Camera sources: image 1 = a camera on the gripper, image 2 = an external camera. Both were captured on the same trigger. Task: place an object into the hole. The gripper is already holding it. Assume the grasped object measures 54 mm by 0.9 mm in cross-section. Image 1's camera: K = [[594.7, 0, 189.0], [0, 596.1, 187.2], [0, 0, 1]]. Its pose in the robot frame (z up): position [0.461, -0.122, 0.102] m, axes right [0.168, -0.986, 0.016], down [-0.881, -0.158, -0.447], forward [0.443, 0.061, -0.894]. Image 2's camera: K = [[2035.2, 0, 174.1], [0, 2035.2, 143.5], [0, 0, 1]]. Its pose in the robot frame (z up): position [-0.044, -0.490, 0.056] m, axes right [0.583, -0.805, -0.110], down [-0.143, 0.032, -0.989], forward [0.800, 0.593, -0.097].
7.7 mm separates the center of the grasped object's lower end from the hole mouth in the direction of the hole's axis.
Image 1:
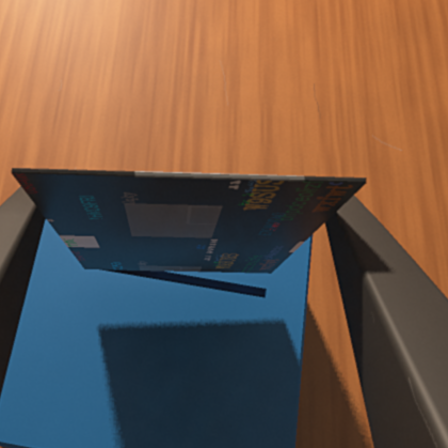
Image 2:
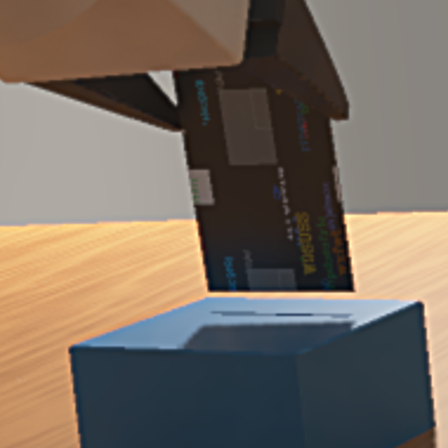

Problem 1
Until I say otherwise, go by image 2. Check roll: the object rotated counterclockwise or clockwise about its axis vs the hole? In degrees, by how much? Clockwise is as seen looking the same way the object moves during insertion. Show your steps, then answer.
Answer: Across its tip, its midline runs from [211, 291] to [351, 292]
Matched to the hole, that would run from [217, 287] to [346, 296]
So it's rolled about 9° counterclockwise
Answer: Counterclockwise, 9 deg
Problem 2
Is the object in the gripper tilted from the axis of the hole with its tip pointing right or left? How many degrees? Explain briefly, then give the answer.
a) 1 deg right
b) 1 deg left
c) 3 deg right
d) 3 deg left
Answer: Tip at [280, 291]
50 mm back along its center line: [258, 149]
If it were straight, that would be at [264, 144]
The difference has a component of 6.7 px left
At about 3.02 px/mm, that's 6.7 / 3.02 = 2.2 mm
Its back end leans asin(2.2 / 50) = 3° that way, so its tip points right
Answer: c
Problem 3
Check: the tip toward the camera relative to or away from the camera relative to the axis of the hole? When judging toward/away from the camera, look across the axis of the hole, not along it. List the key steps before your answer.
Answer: Image 2: tip at [280, 291], hole at [279, 314]
Image 1: tip at [178, 269], hole at [173, 277]
Let g be the gap along the axis, d the offset away from image 2's camera, and s the offset to the right in image 2
s ≈ 1.2 mm
In image 2 it looks 7.5 mm out along the axis: 0.98 g + 0.18 d = 7.5
In image 1 it looks 2.1 mm out along the axis: 0.31 g + 0.88 d + 0.36 s = 2.1
Solving: g = 7.8 mm, d = -0.9 mm
Answer: Toward
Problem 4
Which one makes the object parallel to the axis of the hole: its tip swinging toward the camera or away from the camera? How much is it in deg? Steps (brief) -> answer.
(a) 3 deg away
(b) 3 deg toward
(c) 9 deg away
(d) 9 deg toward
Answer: If it were straight, the object would be seen about 80° from end-on
It's seen about 71° from end-on
Its back end leans 80 - 71 = 9° toward the camera, so its tip points away from the camera
Answer: d
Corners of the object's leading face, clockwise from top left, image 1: [89, 266], [266, 270], [266, 273], [89, 269]
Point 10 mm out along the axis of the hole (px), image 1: [173, 266]
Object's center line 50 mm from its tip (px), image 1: [183, 229]
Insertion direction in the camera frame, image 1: [-0.02, 0.45, 0.89]
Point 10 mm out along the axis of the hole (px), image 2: [276, 285]
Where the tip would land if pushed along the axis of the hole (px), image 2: [282, 314]
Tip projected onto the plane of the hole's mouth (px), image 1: [178, 278]
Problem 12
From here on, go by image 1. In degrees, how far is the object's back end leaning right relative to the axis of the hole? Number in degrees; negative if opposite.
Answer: 1
